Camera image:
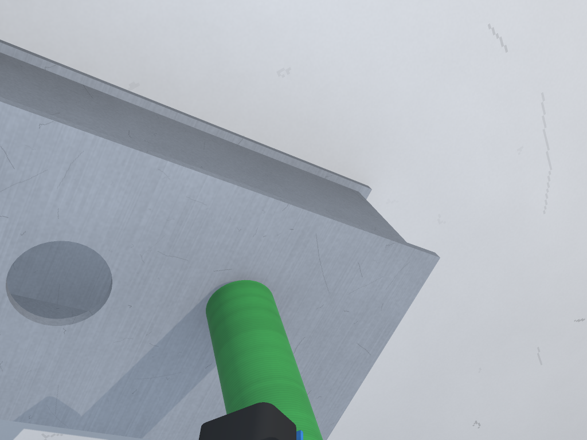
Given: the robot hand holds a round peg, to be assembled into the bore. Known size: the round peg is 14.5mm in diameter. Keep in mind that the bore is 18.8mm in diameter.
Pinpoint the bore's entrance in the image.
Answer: (60, 284)
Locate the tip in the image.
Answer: (240, 307)
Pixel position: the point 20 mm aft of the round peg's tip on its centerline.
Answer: (259, 378)
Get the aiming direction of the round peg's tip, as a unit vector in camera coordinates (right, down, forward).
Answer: [-0.25, -0.54, 0.80]
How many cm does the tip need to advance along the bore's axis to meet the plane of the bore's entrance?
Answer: 0.1 cm
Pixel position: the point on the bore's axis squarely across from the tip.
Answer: (60, 287)
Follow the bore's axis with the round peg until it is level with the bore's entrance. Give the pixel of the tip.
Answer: (239, 304)
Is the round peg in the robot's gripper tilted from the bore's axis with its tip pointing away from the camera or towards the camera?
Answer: towards
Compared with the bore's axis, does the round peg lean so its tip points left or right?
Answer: right
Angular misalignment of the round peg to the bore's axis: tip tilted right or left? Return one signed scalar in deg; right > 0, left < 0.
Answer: +4
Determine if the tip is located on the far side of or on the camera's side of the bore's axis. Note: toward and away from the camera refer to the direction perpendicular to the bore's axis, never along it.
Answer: far side
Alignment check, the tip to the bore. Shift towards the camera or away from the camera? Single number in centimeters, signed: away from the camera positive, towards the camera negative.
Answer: -1.5
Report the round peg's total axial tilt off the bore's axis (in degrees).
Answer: 7°
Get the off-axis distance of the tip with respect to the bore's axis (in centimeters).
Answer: 3.6 cm
